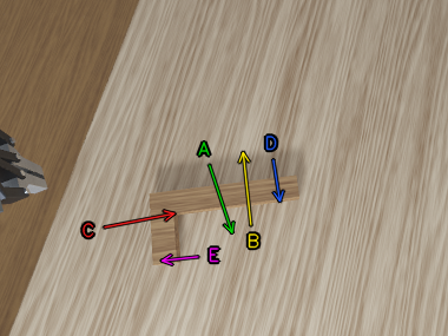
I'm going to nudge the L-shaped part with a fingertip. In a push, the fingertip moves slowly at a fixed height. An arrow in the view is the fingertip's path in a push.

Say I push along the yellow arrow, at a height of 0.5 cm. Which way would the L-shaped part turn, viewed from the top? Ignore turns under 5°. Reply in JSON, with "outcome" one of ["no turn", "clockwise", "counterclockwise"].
{"outcome": "counterclockwise"}
